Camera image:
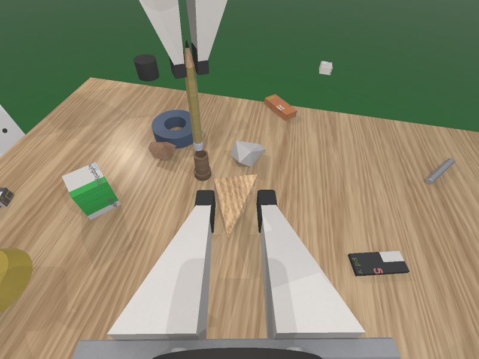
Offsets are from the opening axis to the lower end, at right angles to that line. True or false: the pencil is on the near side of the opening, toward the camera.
False
